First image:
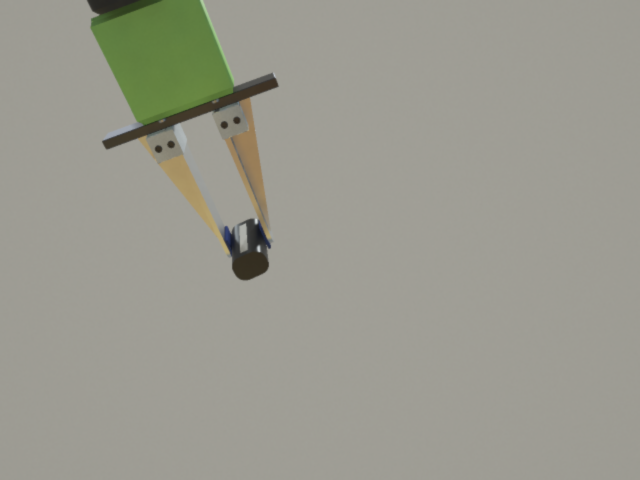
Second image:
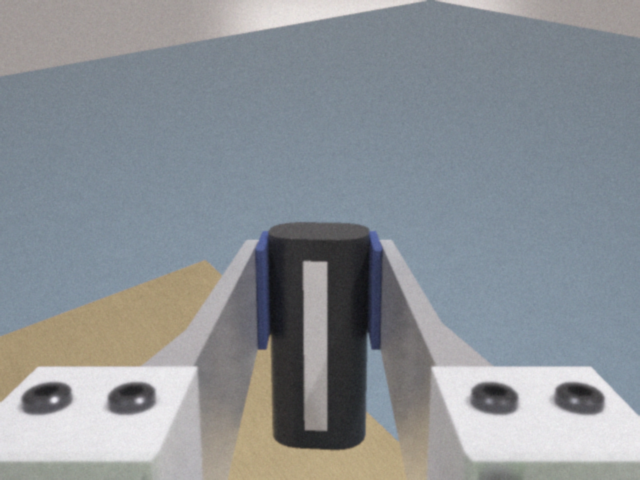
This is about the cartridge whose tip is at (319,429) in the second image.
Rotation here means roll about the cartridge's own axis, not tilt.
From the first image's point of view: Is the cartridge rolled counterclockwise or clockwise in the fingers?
counterclockwise
